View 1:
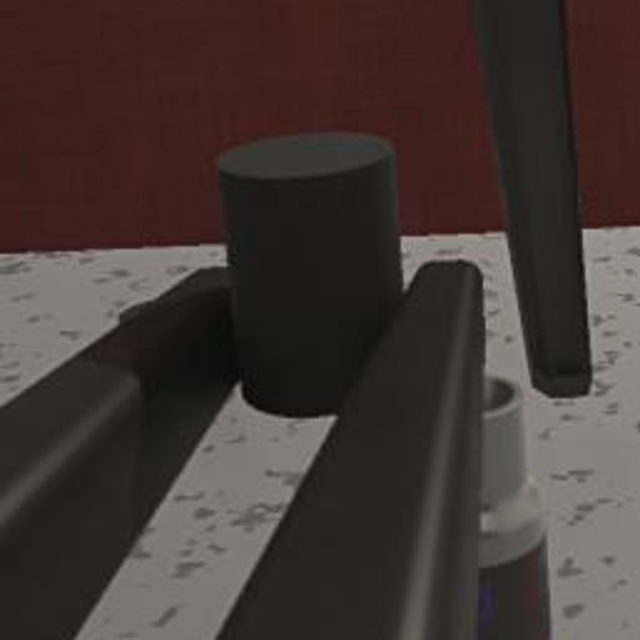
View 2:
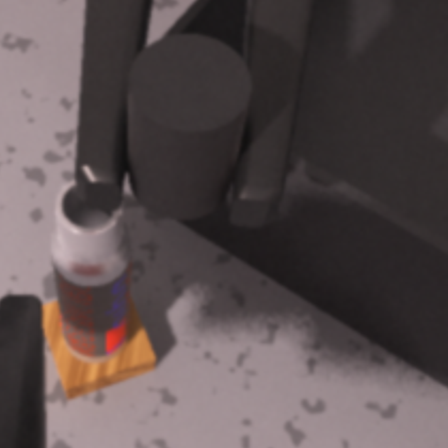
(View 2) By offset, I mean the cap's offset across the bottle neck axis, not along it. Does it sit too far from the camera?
Yes.
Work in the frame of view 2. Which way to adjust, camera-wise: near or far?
Near.
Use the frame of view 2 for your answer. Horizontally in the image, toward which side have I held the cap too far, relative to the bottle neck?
The right.
